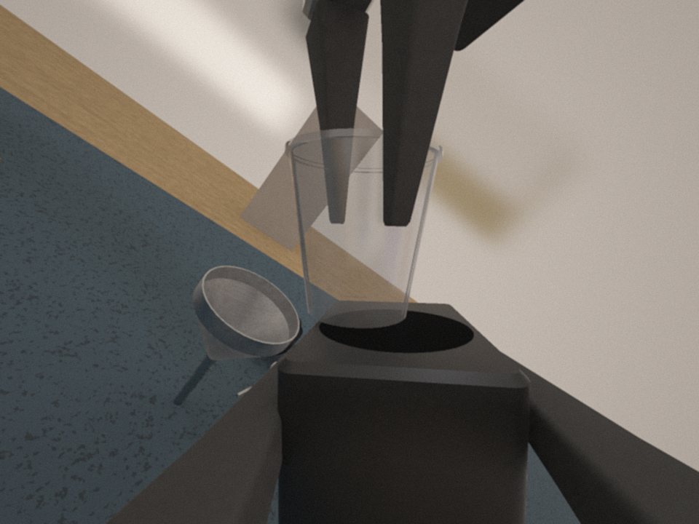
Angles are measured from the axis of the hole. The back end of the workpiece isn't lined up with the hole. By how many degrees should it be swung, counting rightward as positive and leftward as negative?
-2°
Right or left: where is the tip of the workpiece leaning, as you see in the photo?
left
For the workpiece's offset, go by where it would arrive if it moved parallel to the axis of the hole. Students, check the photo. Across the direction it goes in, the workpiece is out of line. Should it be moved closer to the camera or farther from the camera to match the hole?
Closer
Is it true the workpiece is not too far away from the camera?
No
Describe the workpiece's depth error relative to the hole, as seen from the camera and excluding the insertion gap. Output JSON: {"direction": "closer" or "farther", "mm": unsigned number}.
{"direction": "farther", "mm": 13}
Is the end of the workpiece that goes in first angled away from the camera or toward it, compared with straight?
away
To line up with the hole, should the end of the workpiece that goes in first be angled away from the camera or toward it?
toward
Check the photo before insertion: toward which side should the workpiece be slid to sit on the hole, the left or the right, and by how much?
The right, 14 mm
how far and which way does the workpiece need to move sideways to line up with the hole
14 mm right
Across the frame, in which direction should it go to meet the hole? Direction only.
right
